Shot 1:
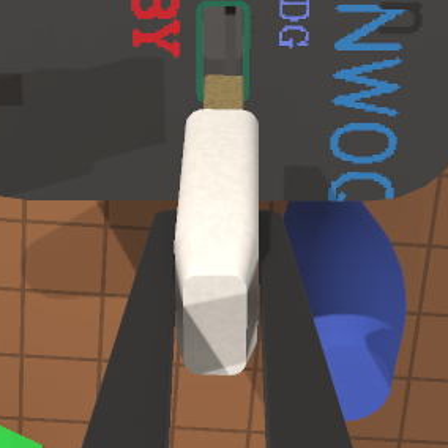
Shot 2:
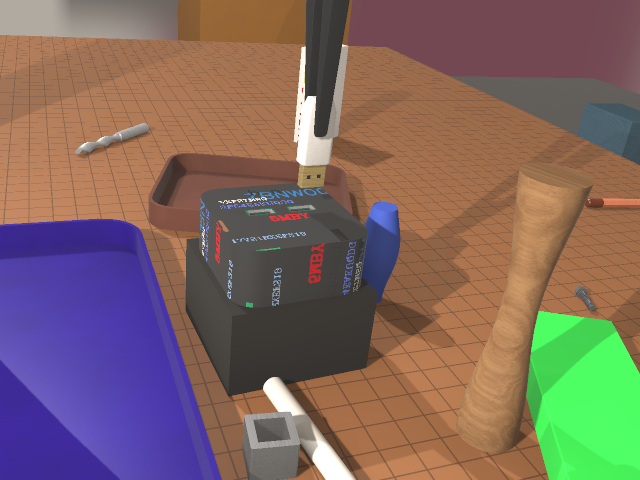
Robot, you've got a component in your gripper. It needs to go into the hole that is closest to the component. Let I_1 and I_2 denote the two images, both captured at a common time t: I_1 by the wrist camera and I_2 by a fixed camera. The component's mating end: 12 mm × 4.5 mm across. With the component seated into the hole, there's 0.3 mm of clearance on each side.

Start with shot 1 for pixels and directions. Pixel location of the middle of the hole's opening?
[223, 52]
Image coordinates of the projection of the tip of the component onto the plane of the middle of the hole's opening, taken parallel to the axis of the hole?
[224, 79]
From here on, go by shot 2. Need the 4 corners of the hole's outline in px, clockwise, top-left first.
[287, 207], [311, 205], [315, 209], [291, 211]
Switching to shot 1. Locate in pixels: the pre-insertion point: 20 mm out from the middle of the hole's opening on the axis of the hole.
[223, 125]
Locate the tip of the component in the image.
[224, 119]
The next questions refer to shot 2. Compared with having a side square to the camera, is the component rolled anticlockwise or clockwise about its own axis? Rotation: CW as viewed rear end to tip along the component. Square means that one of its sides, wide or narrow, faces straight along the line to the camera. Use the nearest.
anticlockwise
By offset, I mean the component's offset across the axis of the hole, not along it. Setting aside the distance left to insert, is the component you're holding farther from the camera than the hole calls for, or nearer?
Farther
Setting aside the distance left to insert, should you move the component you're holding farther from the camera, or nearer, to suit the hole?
Nearer
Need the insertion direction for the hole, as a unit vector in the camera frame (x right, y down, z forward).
[-0.10, 0.89, 0.45]
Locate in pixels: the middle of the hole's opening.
[301, 208]
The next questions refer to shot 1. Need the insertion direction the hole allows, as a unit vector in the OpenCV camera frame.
[0.00, -0.43, 0.90]
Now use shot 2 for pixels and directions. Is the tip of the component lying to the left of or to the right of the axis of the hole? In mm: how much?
3.3 mm right
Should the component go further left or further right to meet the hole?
left
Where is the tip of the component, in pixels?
[310, 185]
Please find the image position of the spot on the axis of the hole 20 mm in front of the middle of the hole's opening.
[305, 169]
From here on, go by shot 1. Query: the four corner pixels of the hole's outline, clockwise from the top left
[202, 6], [243, 6], [242, 98], [202, 98]
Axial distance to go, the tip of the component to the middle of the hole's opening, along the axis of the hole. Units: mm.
11.2 mm
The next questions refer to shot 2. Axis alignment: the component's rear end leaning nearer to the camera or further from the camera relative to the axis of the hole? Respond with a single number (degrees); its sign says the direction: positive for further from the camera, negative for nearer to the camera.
-1
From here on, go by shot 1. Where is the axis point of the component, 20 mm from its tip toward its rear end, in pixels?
[220, 203]
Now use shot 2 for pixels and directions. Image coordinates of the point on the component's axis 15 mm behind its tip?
[313, 156]
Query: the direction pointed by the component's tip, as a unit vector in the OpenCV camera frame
[-0.11, 0.88, 0.46]
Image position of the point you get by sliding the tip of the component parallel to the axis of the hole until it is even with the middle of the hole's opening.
[308, 207]
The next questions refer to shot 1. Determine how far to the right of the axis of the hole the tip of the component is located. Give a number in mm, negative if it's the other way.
+0.1
